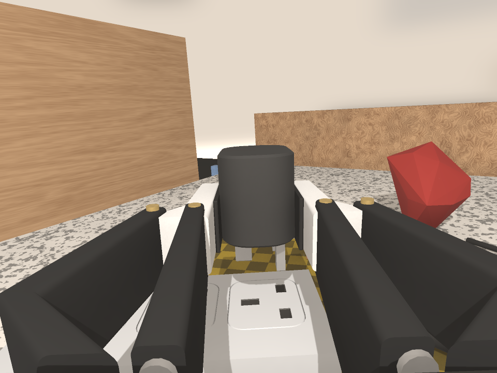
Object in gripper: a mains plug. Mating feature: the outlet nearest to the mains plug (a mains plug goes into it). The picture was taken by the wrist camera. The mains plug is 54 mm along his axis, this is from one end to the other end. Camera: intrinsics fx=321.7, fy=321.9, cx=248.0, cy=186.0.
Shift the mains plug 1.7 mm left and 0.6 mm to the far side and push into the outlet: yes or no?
No. That move goes the wrong way. Shift the mains plug 1.7 mm right and 0.6 mm to the far side. Then guide it straight in.
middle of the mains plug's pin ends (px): (259, 258)
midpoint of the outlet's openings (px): (264, 301)
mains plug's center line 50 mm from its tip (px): (255, 159)
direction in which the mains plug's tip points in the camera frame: [0.04, 0.98, 0.21]
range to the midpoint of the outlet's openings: 17.7 cm
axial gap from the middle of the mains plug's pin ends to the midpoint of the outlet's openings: 24.1 mm
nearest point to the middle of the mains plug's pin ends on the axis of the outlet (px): (262, 258)
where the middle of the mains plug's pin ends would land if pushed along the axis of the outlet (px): (261, 301)
